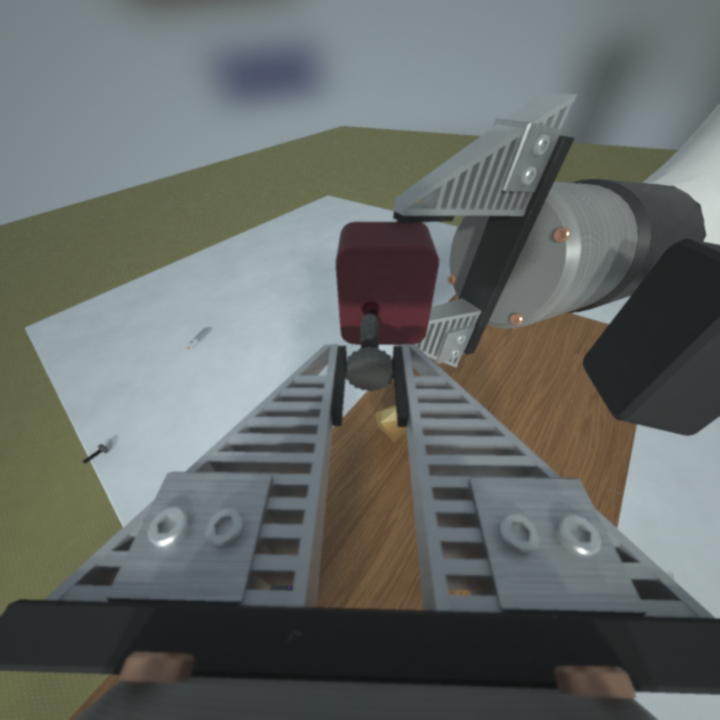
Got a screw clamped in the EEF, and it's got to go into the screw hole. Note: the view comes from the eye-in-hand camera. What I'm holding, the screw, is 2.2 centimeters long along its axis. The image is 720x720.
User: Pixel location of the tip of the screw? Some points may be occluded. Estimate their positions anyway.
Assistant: [369, 320]
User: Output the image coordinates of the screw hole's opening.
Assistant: [371, 309]
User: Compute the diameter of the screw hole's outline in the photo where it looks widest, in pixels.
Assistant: 19
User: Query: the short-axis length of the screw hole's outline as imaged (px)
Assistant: 16
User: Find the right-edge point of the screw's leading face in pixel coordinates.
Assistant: [377, 320]
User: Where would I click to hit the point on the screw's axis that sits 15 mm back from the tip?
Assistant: [369, 355]
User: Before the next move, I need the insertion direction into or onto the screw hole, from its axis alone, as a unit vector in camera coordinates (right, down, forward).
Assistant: [0.02, -0.70, 0.71]
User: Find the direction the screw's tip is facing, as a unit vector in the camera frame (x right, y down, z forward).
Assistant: [0.02, -0.70, 0.71]
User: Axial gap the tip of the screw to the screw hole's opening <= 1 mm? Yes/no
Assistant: No
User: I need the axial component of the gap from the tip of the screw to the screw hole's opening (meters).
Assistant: 0.0033
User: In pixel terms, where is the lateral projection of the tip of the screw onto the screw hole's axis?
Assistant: [371, 316]
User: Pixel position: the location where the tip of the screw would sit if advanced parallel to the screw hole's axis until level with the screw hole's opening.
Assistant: [369, 313]
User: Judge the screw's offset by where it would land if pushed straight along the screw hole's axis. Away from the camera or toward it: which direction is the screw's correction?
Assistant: Toward the camera.
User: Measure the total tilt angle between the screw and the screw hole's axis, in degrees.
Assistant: 0
